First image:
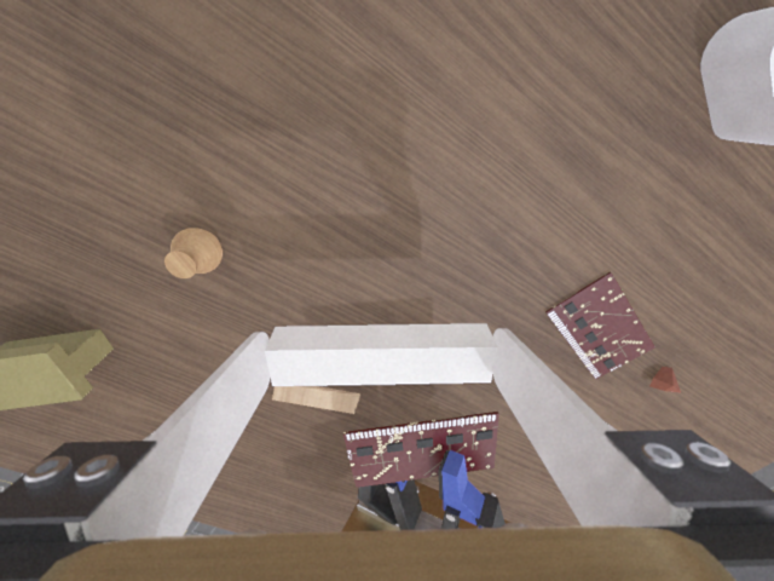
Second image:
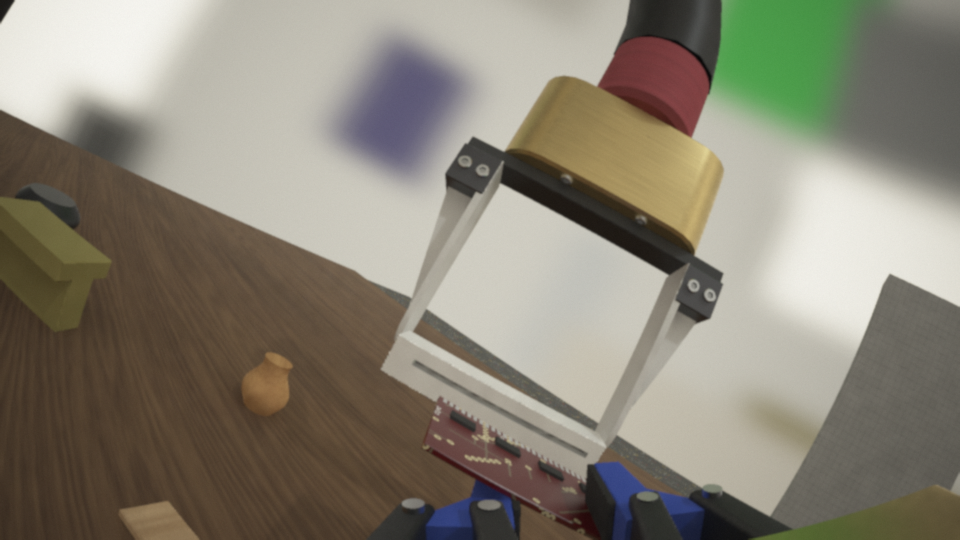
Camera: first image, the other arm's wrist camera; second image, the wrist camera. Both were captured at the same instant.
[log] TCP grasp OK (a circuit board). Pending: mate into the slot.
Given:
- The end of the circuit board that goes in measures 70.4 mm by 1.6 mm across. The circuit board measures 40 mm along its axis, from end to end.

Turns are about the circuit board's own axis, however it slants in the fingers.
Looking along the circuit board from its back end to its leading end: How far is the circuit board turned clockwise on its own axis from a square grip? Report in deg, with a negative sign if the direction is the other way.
+32

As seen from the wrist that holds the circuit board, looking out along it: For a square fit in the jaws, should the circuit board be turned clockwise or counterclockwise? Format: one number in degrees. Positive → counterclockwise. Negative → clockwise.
+32

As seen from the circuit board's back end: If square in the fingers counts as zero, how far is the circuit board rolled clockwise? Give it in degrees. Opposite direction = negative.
+32

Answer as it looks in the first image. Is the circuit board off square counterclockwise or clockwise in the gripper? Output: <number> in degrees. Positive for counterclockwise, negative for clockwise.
+32
